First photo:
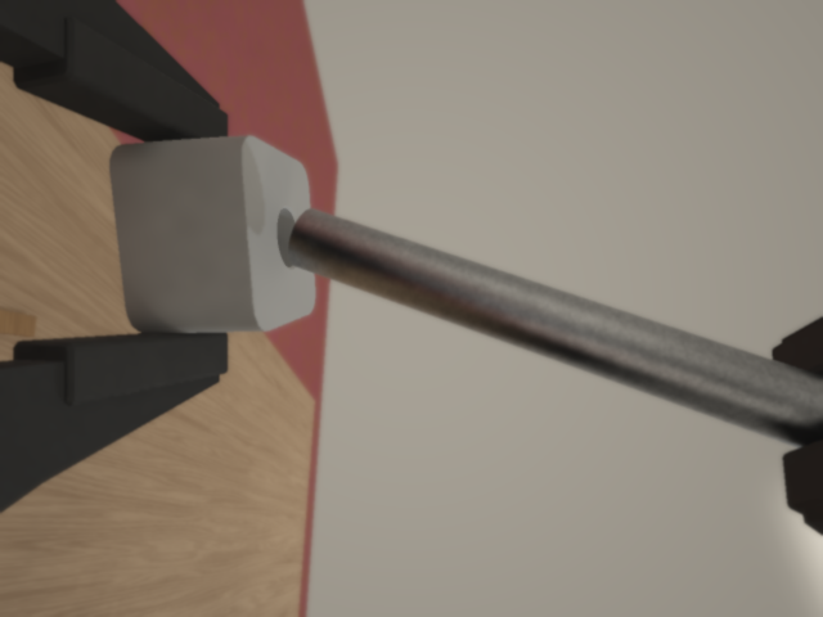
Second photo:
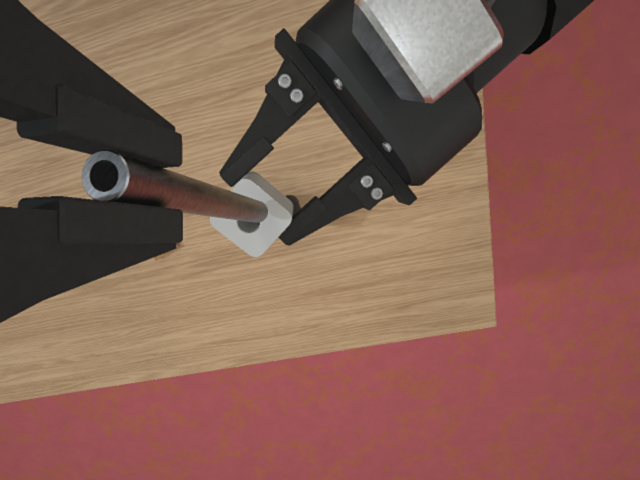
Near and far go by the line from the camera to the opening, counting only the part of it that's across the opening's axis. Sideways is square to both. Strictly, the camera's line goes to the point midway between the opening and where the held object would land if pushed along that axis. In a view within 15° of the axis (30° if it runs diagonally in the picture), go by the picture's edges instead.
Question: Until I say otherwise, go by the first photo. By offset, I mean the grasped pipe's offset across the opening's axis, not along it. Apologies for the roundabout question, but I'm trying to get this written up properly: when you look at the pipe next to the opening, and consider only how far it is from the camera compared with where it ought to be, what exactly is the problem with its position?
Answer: It's too close to the camera
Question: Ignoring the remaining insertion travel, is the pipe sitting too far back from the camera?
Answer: No.
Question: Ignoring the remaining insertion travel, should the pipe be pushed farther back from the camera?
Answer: Yes.
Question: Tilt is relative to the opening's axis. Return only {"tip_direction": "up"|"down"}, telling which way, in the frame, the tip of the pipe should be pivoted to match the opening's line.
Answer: {"tip_direction": "down"}
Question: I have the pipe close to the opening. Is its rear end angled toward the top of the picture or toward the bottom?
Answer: Bottom
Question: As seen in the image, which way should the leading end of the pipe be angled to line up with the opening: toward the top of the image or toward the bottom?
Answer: bottom
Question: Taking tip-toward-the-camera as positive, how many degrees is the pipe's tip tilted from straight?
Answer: -10 degrees
